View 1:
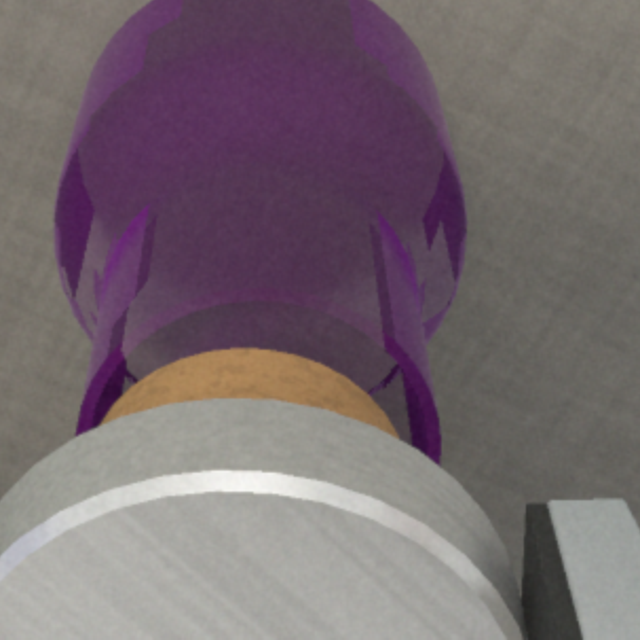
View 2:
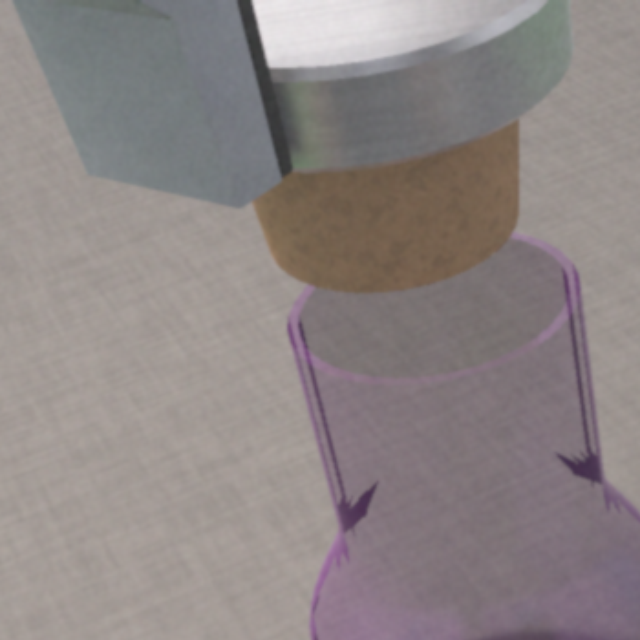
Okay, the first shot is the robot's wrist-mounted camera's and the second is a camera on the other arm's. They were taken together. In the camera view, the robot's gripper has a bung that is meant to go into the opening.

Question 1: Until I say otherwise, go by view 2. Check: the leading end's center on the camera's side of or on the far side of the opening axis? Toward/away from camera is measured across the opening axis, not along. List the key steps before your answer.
View 2: leading end at (393, 223), opening at (433, 300)
View 1: leading end at (247, 486), opening at (258, 452)
Let g be the gap along the axis, d the offset away from view 2's camera, and s the offset to the right in view 2
s ≈ -2.8 mm
In view 2 it looks 9.6 mm out along the axis: 0.87 g + 0.5 d = 9.6
In view 1 it looks 3.1 mm out along the axis: 0.54 g - 0.59 d + 0.61 s = 3.1
Solving: g = 10.3 mm, d = 1.3 mm
Final answer: far side
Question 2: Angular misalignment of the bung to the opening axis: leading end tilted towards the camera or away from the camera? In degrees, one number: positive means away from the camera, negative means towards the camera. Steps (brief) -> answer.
Leading end at (393, 223)
20 mm back along its center line: (365, 63)
If it were straight, that would be at (360, 60)
The difference has a component of 3.2 px towards the camera
At about 3.44 px/mm, that's 3.2 / 3.44 = 0.9 mm
Its back end leans asin(0.9 / 20) = 3° that way, so its leading end points away from the camera
Final answer: 3
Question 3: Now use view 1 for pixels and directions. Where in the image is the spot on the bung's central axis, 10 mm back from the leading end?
(243, 557)
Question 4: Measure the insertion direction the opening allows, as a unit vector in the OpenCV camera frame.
[-0.01, -0.37, 0.93]
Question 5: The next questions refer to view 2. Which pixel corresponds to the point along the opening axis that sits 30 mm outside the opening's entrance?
(387, 63)
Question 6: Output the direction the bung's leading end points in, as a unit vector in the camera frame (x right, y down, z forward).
[0.10, 0.76, 0.64]
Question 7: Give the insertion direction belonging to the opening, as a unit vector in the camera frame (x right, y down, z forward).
[0.13, 0.78, 0.61]
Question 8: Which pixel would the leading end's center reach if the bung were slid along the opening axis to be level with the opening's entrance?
(409, 300)
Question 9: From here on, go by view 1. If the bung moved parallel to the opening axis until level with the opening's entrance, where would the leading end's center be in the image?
(248, 426)
